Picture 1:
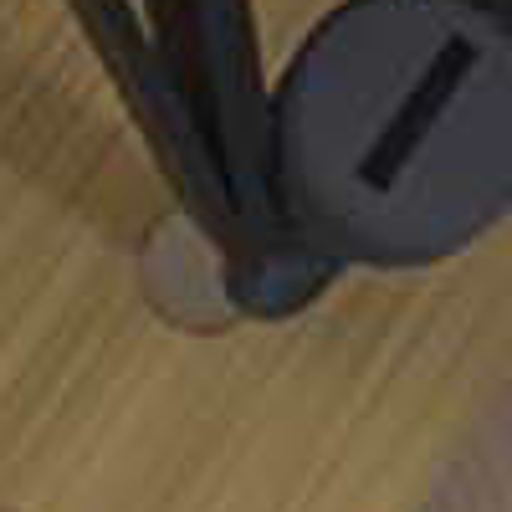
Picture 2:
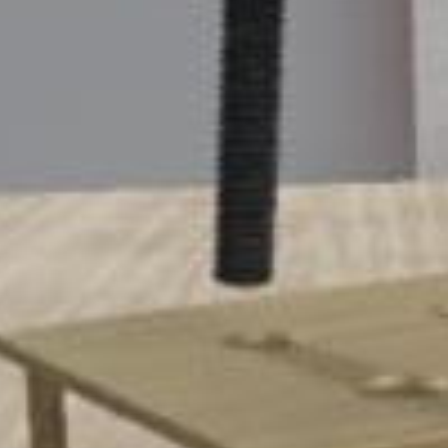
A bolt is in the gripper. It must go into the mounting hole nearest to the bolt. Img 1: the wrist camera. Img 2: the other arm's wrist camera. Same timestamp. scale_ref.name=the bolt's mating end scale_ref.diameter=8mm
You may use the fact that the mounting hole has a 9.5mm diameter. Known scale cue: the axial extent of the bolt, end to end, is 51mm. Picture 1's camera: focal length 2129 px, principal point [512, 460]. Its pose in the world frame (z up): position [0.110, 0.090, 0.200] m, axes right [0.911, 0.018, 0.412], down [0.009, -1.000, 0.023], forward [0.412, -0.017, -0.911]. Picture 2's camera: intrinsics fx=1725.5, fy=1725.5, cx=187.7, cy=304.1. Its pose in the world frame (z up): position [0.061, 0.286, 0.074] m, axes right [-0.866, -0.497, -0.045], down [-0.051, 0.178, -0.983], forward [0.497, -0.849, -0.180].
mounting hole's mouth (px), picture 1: [203, 267]
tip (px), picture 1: [268, 274]
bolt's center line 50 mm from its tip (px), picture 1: [412, 118]
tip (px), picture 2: [242, 278]
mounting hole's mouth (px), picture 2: [264, 340]
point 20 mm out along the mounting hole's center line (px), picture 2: [258, 178]
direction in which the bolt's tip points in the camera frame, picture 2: [-0.02, 0.94, 0.35]
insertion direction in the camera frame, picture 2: [0.05, 0.98, 0.18]
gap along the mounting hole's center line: 7.4 mm
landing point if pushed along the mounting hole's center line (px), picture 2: [245, 337]
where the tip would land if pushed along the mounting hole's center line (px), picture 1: [241, 279]

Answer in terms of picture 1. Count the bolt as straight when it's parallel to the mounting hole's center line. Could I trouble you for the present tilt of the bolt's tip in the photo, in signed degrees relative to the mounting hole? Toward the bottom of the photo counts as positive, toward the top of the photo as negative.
+8.4°

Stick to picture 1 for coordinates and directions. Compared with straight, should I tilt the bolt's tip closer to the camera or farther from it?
Closer to the camera.

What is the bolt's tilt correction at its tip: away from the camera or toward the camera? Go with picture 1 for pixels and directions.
The tip needs 6.7° toward the camera.

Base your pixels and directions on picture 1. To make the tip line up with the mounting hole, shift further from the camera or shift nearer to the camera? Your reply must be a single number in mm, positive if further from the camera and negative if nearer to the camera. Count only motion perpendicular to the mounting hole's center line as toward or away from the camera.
-2.9

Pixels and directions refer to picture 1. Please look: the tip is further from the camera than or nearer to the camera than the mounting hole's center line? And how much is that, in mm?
further, 2.9 mm

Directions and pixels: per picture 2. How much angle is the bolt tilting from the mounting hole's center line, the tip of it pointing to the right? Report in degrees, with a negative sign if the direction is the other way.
-4.3

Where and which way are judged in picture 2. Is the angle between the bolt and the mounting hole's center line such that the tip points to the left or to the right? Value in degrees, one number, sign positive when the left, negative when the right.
4.3

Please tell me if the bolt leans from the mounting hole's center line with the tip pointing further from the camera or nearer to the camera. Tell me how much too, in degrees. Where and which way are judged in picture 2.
further, 9.8°
